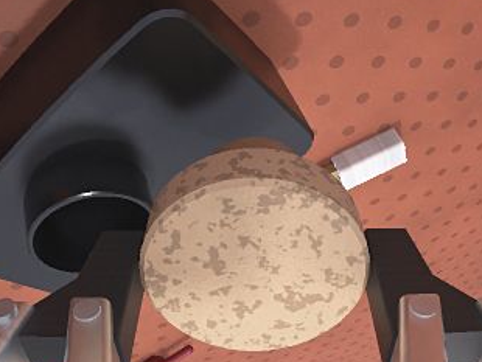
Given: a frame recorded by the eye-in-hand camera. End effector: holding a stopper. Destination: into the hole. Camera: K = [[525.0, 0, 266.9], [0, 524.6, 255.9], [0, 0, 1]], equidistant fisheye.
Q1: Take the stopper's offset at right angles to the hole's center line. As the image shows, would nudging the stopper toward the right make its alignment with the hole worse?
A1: Yes

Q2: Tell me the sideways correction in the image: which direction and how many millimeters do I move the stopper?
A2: Left, 40.2 mm

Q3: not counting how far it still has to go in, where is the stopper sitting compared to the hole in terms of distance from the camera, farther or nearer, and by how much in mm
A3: nearer, 9.8 mm

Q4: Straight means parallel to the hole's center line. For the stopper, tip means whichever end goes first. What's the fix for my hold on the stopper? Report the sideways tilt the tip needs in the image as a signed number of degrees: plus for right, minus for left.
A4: -17°

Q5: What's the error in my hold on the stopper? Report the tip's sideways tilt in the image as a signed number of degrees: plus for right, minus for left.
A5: 17°

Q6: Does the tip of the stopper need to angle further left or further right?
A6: Further left

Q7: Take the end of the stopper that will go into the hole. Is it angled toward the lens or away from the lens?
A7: Away from the lens

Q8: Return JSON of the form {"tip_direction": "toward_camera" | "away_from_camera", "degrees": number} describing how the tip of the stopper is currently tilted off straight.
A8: {"tip_direction": "away_from_camera", "degrees": 21}

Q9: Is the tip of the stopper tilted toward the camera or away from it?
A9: away
